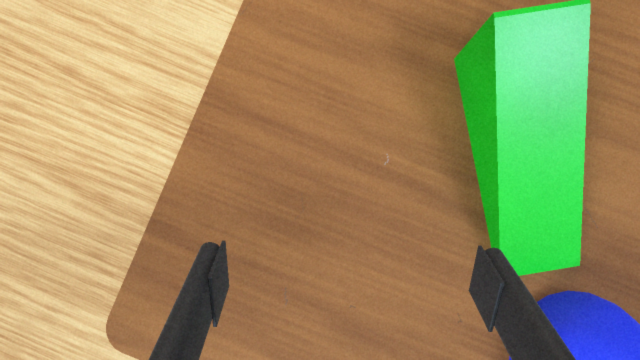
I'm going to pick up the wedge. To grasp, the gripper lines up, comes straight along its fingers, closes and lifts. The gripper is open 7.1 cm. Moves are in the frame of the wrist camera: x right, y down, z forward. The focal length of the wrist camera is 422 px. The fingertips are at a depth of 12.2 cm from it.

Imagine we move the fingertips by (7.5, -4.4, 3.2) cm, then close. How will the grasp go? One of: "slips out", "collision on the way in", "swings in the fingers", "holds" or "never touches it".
never touches it

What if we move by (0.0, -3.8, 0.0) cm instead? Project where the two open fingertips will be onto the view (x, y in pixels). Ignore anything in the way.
(227, 131) and (472, 136)

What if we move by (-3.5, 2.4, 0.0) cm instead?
(107, 347) and (353, 351)
